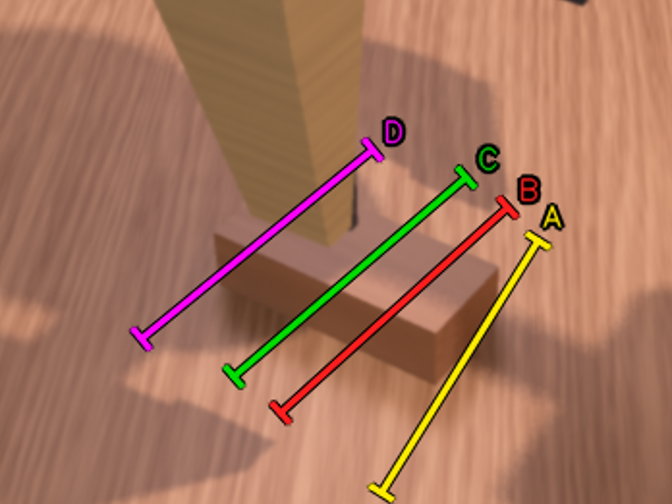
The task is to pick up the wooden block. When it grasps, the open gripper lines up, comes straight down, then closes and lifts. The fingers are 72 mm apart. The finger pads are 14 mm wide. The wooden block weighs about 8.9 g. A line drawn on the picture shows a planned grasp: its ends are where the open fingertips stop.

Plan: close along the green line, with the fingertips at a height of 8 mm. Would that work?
Yes
